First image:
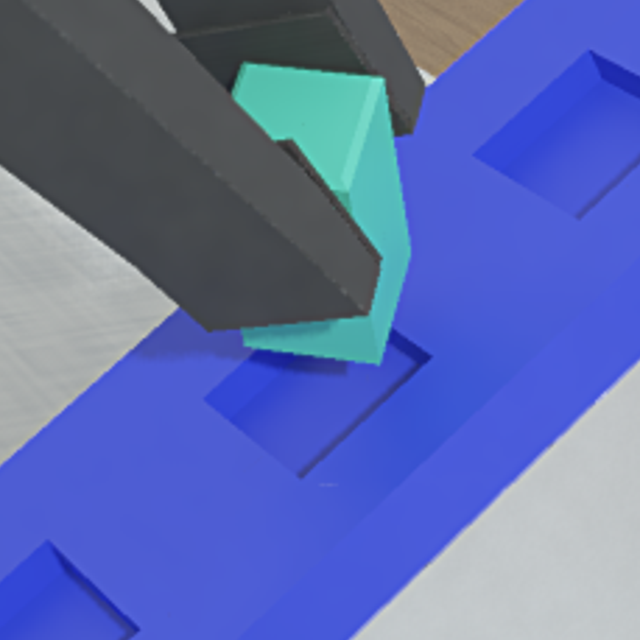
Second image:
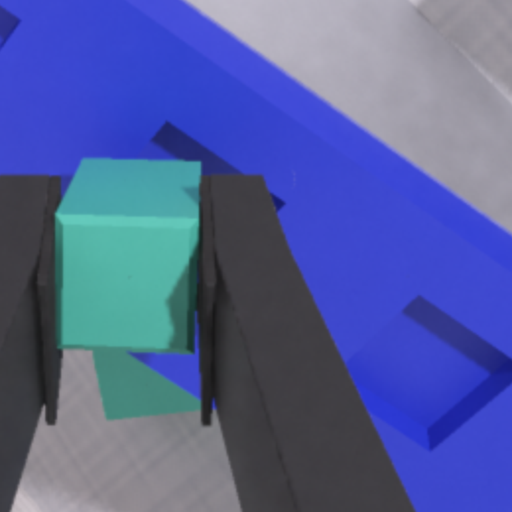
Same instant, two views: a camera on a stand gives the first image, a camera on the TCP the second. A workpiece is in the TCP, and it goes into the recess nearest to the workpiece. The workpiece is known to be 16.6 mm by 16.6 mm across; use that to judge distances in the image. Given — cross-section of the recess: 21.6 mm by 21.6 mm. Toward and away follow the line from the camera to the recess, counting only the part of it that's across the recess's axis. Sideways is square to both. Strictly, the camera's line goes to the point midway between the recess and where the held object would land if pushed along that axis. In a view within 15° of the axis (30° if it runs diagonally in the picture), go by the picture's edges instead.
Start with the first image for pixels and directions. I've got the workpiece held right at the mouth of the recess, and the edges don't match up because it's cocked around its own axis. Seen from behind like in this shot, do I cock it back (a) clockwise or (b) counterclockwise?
a

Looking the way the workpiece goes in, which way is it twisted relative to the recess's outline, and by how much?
Counterclockwise, 36°

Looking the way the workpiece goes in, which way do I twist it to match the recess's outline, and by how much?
Clockwise, 36°

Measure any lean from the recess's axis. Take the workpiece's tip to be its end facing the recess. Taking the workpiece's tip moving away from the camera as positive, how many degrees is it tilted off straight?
12°

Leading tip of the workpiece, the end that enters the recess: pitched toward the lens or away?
Away

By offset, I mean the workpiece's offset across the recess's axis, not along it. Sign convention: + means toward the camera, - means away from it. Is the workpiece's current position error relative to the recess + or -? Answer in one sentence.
The error is -.

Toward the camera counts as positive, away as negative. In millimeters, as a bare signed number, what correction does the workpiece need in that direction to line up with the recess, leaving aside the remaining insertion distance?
2.1

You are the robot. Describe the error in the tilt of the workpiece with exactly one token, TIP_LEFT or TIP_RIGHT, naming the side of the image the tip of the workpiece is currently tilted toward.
TIP_LEFT

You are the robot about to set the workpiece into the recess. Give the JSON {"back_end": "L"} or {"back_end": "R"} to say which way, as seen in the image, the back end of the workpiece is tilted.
{"back_end": "R"}

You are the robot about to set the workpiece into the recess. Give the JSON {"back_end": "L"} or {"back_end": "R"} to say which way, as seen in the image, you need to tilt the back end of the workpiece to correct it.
{"back_end": "L"}

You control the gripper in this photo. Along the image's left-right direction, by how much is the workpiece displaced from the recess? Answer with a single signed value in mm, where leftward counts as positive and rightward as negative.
-6.1 mm

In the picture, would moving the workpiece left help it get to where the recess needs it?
Yes
